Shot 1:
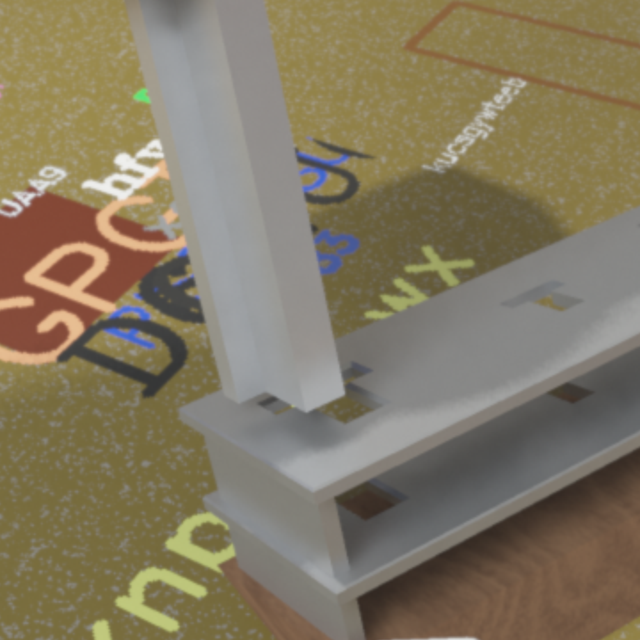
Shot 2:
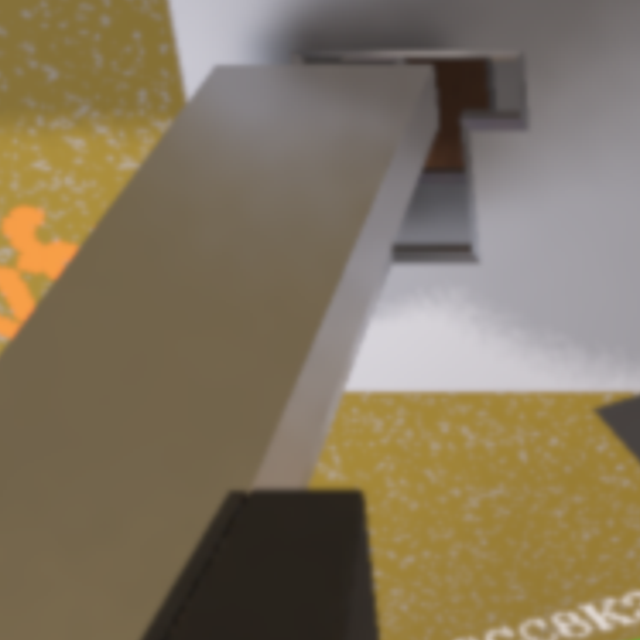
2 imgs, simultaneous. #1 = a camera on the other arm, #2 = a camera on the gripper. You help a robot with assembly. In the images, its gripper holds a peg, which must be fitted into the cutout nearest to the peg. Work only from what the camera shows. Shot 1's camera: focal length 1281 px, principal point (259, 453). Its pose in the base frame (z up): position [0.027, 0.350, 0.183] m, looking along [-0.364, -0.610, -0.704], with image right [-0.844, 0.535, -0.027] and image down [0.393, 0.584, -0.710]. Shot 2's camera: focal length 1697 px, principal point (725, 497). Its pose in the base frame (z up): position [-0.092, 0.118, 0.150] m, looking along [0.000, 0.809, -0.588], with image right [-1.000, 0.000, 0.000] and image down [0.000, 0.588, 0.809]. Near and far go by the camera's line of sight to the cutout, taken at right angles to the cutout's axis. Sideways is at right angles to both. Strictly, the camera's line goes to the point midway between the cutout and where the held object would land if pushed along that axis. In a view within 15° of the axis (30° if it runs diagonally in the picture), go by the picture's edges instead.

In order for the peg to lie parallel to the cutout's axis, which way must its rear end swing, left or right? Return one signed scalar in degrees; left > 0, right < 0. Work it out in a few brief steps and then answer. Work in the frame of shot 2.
Tip at (338, 165)
50 mm back along its center line: (182, 481)
If it were straight, that would be at (182, 481)
The difference has a component of 0.0 px right
At about 17.05 px/mm, that's 0.0 / 17.05 = 0.0 mm
Its rear end leans asin(0.0 / 50) = 0° that way
=> 0
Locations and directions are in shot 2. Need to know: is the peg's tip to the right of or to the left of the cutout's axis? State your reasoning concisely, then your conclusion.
Tip at (338, 165), cutout at (418, 160)
Gap along the axis ≈ 3.8 mm
Pushed straight in, it lands at (346, 149)
Its miss has a component of 70.6 px left
Scale that way ≈ 11.79 px/mm
Offset = 70.6 / 11.79 = 6.0 mm
=> left
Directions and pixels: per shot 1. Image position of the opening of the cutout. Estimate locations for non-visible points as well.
(335, 396)
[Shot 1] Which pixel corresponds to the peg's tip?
(296, 388)
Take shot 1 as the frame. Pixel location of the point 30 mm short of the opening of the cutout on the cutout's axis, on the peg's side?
(299, 226)
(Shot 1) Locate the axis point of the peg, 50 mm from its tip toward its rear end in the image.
(228, 85)
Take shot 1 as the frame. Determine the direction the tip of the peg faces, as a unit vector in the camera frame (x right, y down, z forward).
[0.21, 0.87, 0.45]
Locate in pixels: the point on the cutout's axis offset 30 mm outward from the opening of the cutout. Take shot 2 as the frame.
(356, 318)
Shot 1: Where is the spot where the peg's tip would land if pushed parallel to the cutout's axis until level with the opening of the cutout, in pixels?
(301, 409)
